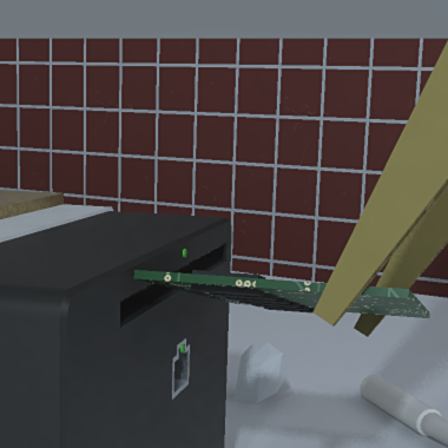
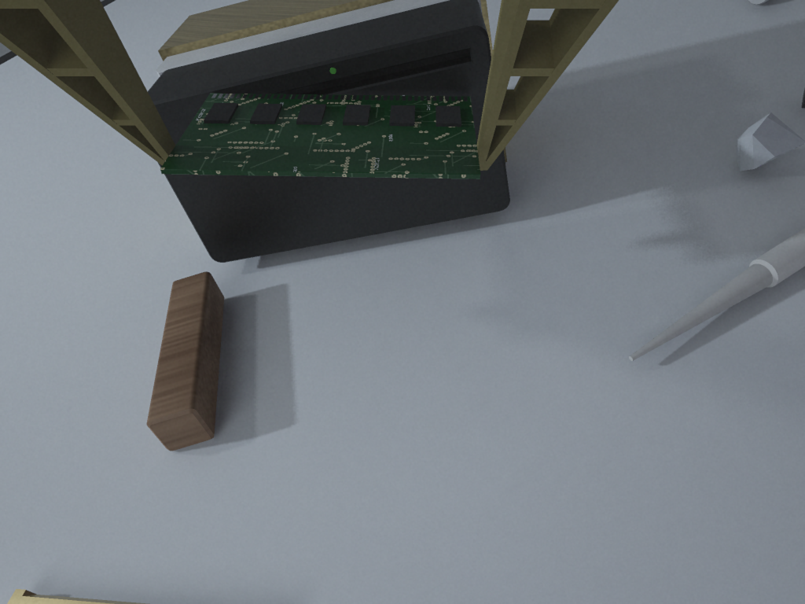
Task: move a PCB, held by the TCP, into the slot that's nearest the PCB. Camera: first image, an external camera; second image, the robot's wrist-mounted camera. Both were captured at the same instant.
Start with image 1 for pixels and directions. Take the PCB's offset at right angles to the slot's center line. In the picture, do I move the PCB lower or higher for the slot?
Move it higher in the picture.
